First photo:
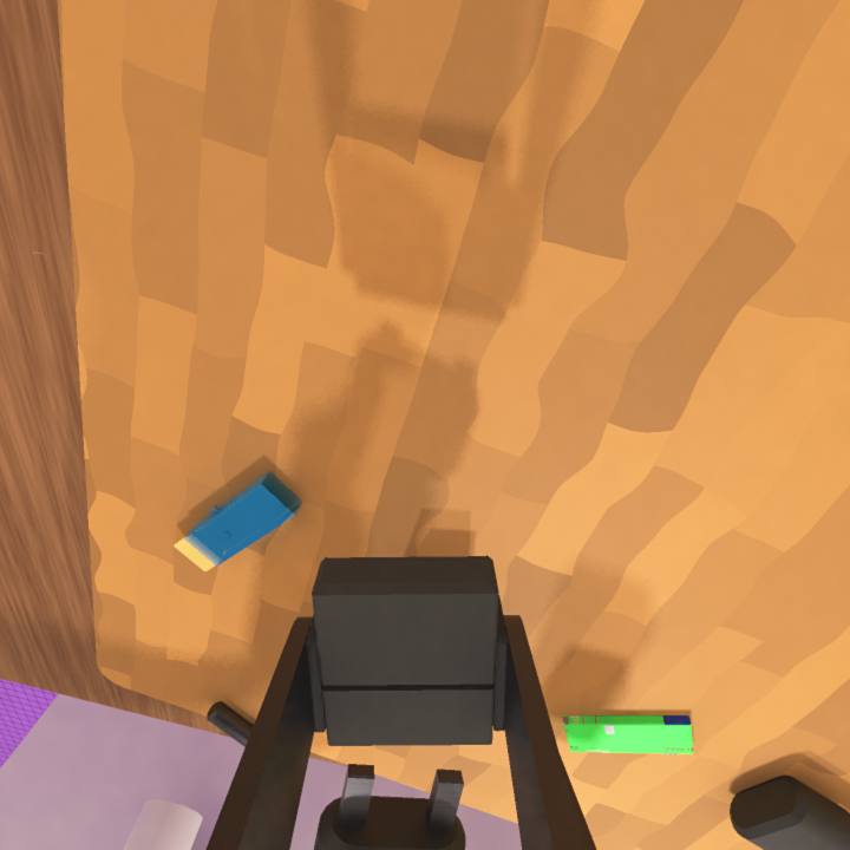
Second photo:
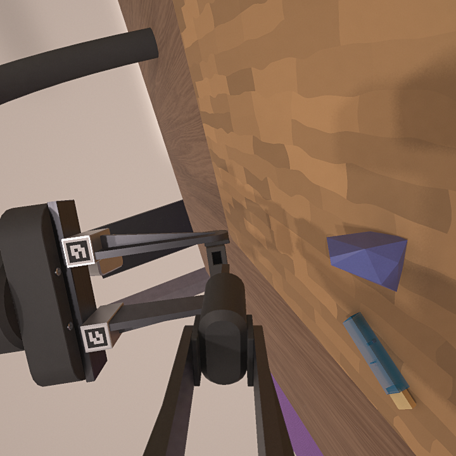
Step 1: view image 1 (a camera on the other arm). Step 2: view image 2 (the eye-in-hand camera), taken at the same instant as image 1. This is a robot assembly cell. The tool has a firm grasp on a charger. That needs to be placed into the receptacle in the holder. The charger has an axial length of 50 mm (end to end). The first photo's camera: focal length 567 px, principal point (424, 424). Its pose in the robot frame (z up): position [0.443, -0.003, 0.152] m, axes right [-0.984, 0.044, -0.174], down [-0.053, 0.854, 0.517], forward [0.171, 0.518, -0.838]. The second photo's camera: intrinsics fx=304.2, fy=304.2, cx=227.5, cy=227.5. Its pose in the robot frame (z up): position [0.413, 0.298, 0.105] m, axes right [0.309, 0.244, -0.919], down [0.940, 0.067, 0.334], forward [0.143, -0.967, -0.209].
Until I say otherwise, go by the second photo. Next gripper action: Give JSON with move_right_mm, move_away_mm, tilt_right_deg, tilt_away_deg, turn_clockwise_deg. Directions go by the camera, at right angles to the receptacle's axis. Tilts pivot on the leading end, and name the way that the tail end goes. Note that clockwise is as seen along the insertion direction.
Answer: {"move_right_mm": -2.2, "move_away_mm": -1.6, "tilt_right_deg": 9, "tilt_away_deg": -12, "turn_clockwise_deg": -7}
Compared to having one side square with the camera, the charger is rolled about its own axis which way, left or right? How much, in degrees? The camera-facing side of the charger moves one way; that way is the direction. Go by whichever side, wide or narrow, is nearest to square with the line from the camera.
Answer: Left, 3 deg
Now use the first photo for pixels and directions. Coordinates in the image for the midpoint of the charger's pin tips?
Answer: (406, 772)
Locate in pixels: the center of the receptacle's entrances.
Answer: (410, 723)
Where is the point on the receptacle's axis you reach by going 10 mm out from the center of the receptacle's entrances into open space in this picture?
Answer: (411, 755)
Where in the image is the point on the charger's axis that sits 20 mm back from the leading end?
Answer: (391, 836)
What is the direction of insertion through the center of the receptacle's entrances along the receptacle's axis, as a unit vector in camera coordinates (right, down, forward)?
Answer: [-0.01, -0.93, -0.37]
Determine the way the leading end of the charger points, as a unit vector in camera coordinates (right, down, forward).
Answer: [0.20, -0.95, -0.24]
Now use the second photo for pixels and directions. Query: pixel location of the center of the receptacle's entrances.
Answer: (219, 275)
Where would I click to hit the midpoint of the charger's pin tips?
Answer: (226, 287)
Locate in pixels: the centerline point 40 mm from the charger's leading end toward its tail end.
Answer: (223, 337)
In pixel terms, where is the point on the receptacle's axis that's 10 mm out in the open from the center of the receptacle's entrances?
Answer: (220, 280)
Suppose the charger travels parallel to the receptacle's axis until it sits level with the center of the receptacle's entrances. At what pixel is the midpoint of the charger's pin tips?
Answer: (223, 277)
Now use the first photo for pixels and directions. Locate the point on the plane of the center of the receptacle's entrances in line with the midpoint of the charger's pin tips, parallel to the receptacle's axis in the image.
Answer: (404, 715)
